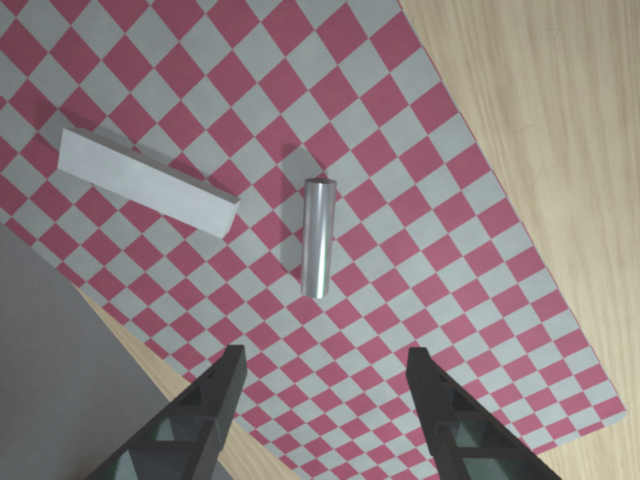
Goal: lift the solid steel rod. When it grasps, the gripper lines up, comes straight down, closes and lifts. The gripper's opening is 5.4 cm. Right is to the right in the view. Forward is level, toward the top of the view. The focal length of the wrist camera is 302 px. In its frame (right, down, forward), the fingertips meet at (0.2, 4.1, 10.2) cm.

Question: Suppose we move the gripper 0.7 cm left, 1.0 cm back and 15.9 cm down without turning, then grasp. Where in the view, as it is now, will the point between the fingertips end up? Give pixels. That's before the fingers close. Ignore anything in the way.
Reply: (318, 232)

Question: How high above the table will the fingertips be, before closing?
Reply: 1.3 cm

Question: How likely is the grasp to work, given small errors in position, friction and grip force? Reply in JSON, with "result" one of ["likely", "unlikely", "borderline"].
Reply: {"result": "borderline"}

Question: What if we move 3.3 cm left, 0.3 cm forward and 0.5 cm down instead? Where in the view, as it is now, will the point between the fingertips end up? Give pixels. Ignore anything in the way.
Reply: (230, 341)

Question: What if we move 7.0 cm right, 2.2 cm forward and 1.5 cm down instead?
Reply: (524, 283)

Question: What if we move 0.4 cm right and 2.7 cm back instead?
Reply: (335, 417)

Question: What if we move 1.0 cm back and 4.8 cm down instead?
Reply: (326, 306)
